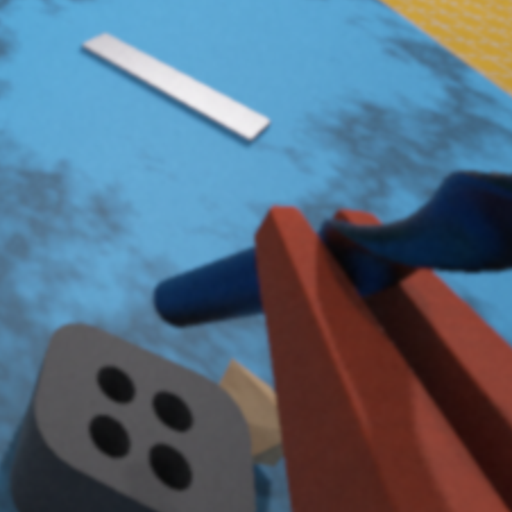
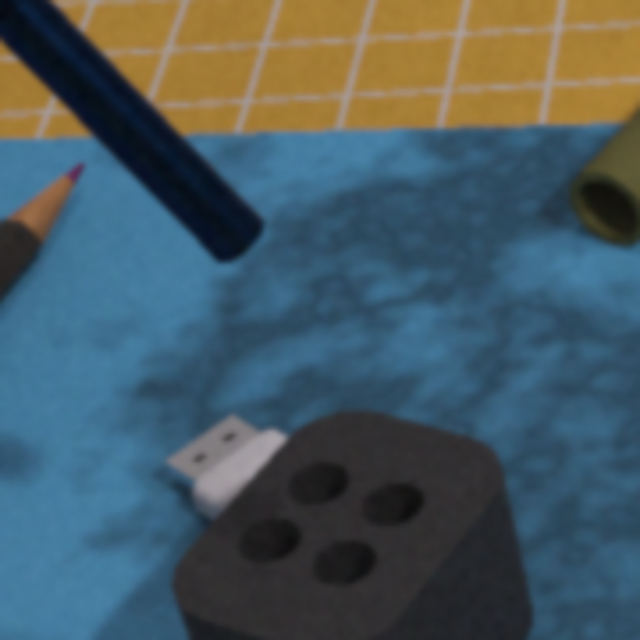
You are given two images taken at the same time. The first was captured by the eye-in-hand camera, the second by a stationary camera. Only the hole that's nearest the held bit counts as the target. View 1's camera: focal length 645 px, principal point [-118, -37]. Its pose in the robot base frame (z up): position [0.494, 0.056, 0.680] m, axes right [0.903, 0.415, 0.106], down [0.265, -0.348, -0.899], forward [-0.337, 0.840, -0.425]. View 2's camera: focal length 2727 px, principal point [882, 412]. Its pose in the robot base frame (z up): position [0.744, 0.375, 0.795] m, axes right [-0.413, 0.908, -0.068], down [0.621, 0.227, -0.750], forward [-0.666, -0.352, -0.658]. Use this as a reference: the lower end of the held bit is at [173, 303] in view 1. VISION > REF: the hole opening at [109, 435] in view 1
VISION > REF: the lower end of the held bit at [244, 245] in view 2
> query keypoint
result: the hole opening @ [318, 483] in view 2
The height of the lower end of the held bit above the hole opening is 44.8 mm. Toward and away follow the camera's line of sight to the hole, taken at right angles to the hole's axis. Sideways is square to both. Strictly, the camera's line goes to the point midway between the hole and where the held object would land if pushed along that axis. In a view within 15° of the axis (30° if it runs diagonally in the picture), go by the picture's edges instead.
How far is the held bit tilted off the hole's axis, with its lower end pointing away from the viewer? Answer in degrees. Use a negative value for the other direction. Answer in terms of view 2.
-19
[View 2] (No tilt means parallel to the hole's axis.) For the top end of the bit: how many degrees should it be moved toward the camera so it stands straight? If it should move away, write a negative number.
+19°
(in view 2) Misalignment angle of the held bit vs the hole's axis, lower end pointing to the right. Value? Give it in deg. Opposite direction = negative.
28
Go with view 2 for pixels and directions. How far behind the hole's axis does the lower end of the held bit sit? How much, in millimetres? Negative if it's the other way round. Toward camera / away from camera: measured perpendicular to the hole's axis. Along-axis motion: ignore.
0
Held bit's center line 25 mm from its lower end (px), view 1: [228, 288]
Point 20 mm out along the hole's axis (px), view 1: [134, 379]
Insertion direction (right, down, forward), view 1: [-0.11, 0.90, 0.42]
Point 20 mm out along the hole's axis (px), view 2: [289, 380]
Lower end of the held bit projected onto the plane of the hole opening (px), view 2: [312, 487]
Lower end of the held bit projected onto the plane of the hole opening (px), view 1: [113, 439]
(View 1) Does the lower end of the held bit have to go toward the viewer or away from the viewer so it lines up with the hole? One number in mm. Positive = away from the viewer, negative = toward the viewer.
0
